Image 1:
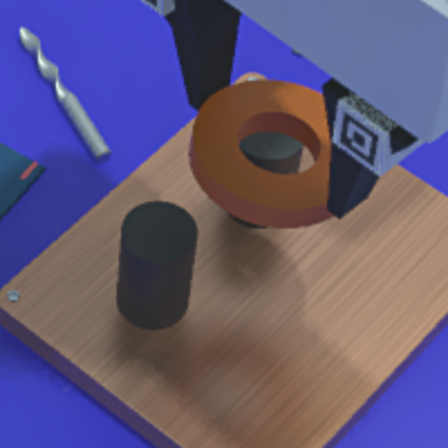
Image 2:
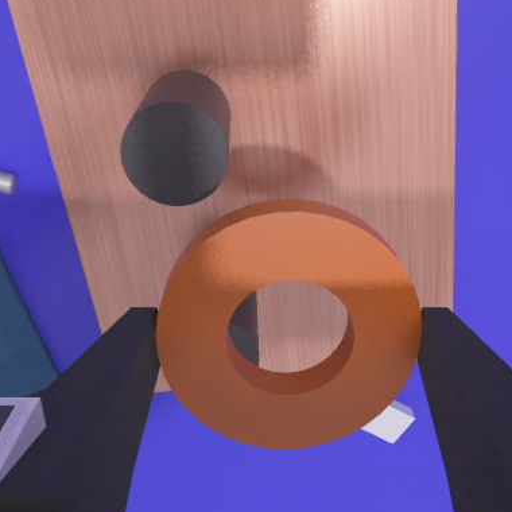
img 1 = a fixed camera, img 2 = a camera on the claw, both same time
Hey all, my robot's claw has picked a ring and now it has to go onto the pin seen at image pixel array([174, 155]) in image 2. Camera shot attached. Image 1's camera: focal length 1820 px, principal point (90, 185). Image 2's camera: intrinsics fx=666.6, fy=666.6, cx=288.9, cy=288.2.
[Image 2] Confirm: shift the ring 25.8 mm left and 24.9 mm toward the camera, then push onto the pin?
No. Tilt the ring's tail end 5.0° away from the camera, pivoting on its leading end. Then make that move, and guide it straight on.
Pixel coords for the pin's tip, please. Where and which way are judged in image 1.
(269, 130)
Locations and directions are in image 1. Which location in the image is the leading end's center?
(273, 162)
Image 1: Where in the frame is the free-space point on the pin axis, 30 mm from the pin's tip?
(279, 70)
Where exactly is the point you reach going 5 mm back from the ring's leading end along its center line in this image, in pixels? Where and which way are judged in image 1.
(276, 151)
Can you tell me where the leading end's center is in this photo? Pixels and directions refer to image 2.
(287, 319)
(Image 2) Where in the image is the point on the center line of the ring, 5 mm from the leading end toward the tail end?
(289, 330)
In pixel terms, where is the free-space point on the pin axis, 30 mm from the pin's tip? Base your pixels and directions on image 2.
(160, 203)
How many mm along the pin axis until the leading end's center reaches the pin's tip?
28.2 mm
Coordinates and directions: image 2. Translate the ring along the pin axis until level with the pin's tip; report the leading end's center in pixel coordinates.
(280, 261)
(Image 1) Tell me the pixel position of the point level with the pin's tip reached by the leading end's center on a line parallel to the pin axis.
(263, 218)
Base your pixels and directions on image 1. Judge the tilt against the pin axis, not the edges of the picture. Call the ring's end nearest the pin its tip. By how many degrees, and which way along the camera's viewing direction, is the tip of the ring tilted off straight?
3.8° toward the camera
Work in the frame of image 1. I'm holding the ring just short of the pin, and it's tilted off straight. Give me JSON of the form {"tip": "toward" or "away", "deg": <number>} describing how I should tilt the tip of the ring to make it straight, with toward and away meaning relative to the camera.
{"tip": "away", "deg": 3.8}
